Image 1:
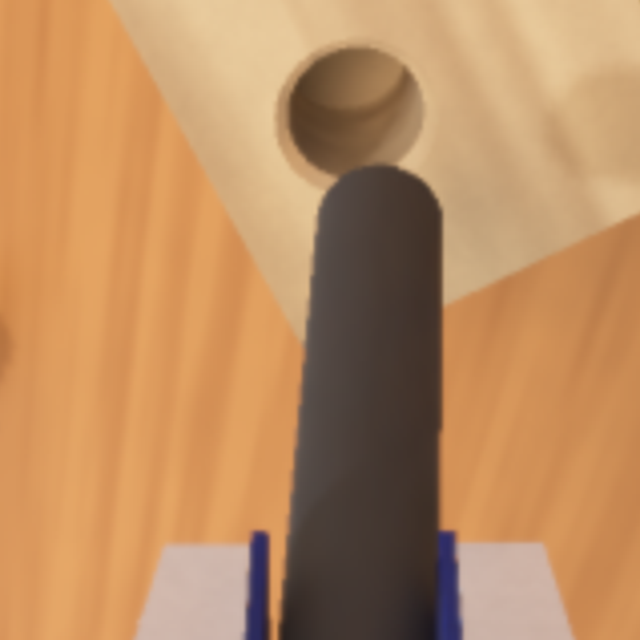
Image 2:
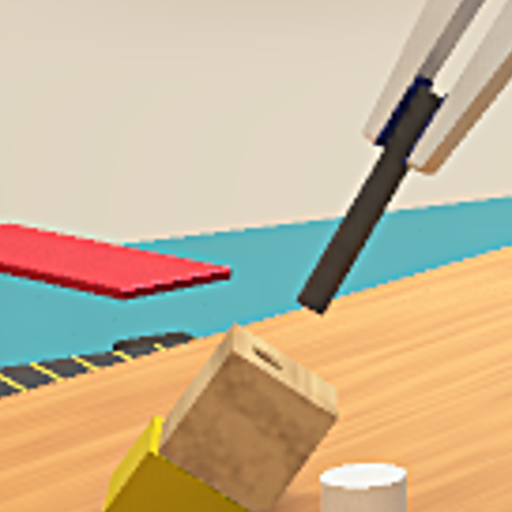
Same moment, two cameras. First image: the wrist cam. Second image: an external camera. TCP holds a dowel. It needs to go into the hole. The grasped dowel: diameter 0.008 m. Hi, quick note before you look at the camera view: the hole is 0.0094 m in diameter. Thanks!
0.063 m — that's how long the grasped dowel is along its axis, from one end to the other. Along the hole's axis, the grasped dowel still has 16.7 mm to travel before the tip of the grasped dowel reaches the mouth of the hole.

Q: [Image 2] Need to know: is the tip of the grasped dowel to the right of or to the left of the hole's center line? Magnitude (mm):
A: 0 mm
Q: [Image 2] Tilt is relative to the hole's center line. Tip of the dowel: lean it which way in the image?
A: Left
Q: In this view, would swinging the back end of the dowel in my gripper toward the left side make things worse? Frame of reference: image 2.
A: Yes
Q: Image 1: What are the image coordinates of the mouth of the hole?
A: [356, 119]
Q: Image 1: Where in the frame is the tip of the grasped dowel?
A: [379, 224]
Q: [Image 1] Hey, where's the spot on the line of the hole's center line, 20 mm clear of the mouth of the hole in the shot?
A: [378, 248]
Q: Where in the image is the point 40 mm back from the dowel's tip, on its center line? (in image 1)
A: [361, 583]
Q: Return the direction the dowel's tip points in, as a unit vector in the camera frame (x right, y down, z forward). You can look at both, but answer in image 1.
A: [0.05, -0.63, 0.77]
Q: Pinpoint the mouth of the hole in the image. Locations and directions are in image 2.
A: [270, 359]
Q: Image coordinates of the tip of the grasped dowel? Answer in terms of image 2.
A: [309, 307]
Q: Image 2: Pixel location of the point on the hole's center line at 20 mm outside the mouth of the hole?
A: [316, 296]
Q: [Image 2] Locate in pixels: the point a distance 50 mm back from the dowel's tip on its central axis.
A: [409, 137]
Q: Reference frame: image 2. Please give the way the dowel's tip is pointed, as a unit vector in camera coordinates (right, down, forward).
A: [-0.51, 0.86, 0.06]
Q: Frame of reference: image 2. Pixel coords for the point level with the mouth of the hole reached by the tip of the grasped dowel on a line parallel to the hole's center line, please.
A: [271, 360]
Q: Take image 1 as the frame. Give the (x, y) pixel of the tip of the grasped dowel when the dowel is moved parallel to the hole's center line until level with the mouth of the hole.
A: [361, 118]
